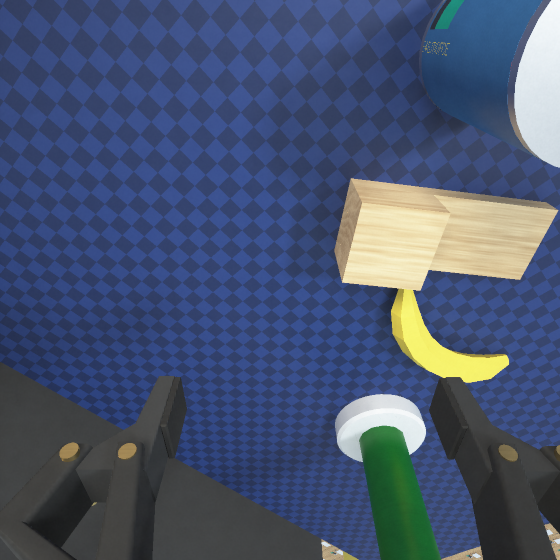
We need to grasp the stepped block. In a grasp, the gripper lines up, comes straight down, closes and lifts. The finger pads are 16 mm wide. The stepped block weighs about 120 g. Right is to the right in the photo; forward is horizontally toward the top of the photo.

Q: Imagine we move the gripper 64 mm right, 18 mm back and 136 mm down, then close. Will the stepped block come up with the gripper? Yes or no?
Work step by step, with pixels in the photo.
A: Open fingertips: (328, 249) and (455, 249)
Their height above the table: 34 mm
Way in: clear.
The fingers overlap it by 10 mm from their tips.
Width at the pads: 55 mm
Once gripped, the pads press on it about 5° from head-on.
Weight: about 120 g
Center of mass: (417, 234), 24 mm horizontally from the middle of where it's gripped
The pads can hold that.
Answer: Yes

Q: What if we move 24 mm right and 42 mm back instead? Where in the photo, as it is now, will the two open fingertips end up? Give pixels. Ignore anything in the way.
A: (259, 464) and (470, 465)

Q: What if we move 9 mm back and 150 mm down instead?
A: (233, 226) and (356, 226)

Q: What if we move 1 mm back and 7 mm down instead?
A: (188, 378) and (426, 379)

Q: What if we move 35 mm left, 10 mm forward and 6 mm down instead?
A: (80, 358) and (329, 359)
